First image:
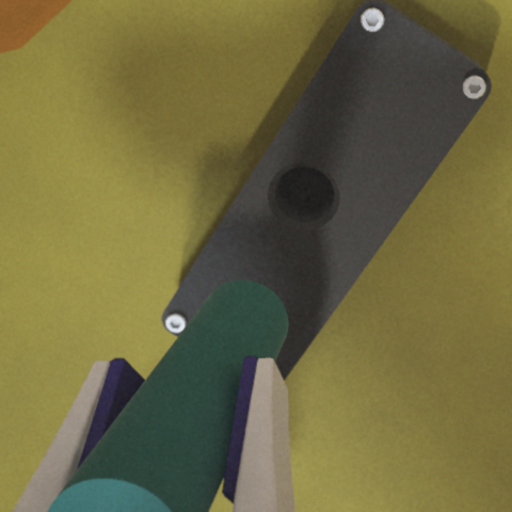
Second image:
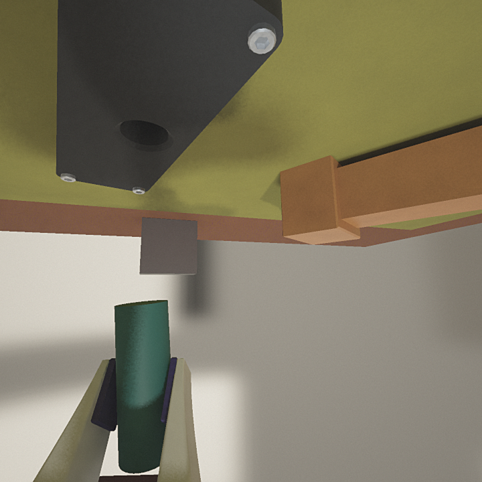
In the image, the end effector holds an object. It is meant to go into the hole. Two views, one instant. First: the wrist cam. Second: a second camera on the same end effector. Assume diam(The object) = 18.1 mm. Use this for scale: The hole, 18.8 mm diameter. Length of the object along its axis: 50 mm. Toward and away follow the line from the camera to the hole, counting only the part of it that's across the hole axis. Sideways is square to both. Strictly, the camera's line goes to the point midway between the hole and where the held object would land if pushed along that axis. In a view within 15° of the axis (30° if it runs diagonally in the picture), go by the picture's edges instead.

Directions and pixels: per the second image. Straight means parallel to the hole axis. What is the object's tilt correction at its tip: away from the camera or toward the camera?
The tip needs 2.1° away from the camera.
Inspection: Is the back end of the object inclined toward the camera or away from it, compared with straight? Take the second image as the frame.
The back end is inclined 2.1° away from the camera.
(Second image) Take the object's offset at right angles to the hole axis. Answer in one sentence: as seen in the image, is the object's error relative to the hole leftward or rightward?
Its error is rightward.
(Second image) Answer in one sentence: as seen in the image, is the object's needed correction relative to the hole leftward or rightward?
Its needed correction is leftward.
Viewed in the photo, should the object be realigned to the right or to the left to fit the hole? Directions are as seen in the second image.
Left
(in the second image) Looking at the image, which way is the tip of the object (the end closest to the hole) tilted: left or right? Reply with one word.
left
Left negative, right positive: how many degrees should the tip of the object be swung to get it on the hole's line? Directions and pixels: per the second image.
4.6°
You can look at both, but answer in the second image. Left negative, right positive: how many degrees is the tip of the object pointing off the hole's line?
-4.6°
